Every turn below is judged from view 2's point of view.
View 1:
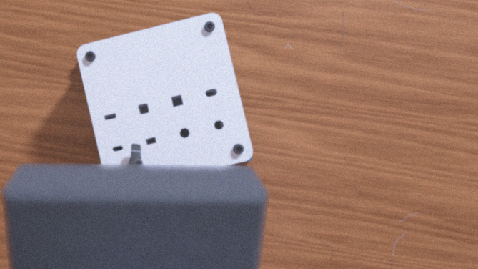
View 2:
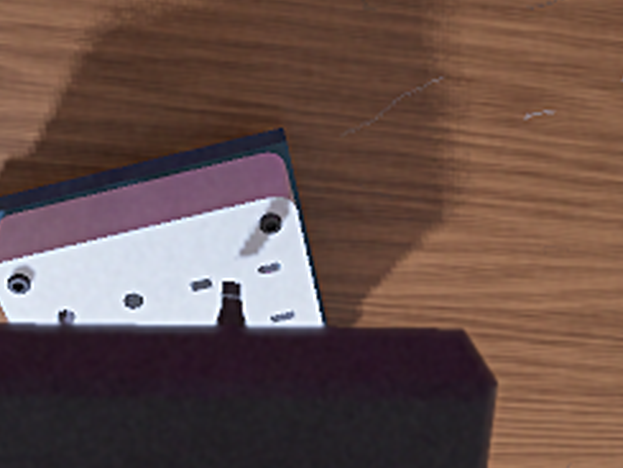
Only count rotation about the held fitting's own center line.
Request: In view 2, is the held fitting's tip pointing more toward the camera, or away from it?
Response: Away
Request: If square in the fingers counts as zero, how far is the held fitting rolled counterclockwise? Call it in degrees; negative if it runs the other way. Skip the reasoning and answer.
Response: -7
